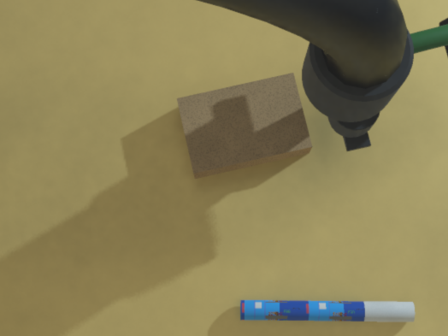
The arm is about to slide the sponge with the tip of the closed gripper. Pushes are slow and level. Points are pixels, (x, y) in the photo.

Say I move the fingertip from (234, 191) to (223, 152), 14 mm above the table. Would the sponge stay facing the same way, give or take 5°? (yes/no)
no
